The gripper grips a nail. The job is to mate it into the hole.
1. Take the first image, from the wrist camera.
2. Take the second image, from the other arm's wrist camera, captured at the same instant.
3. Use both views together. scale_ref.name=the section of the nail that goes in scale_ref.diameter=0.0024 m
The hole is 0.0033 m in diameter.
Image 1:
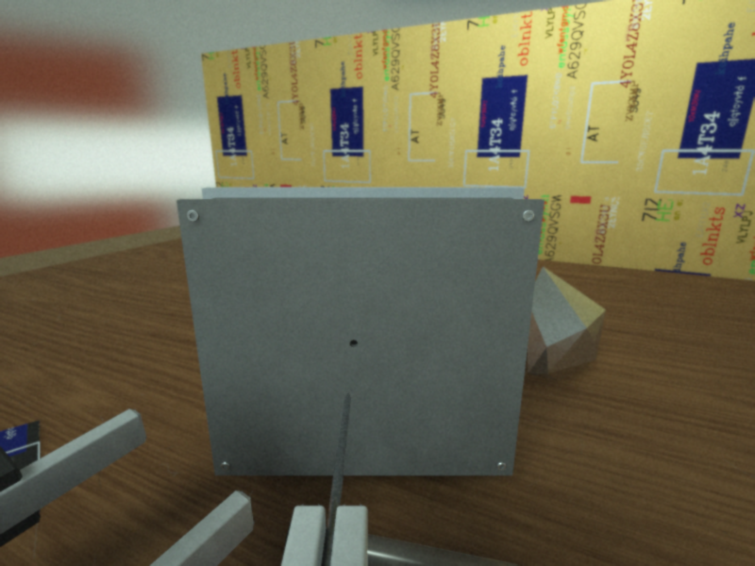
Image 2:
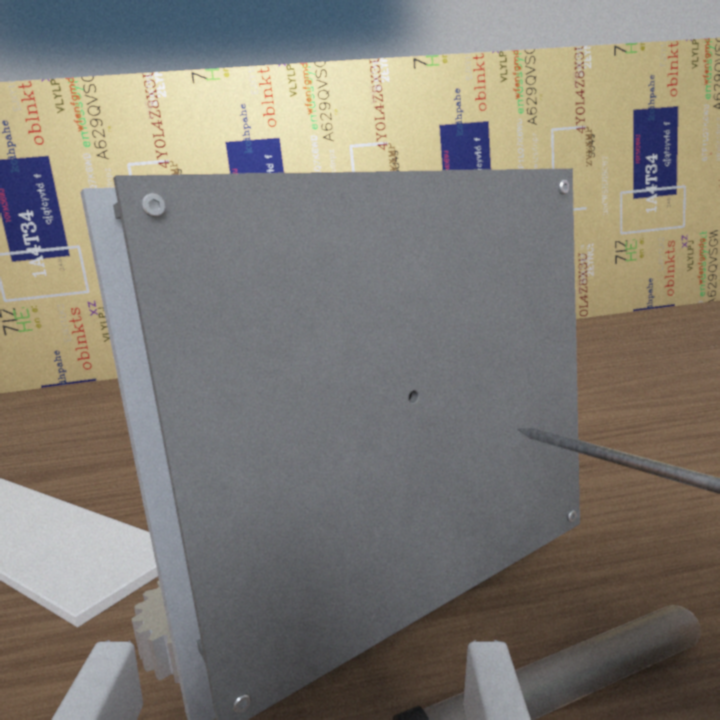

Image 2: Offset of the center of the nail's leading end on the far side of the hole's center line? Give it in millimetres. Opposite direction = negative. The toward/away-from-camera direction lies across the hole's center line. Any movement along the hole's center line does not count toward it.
0.4
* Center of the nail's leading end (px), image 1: (348, 393)
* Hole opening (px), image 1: (353, 344)
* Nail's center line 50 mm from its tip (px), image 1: (332, 525)
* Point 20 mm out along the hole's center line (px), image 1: (350, 368)
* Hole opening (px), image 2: (413, 396)
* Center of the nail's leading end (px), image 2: (517, 429)
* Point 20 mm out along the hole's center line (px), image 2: (469, 412)
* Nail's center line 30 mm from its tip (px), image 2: (665, 470)
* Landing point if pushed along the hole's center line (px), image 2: (414, 400)
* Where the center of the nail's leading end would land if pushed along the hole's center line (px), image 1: (353, 346)
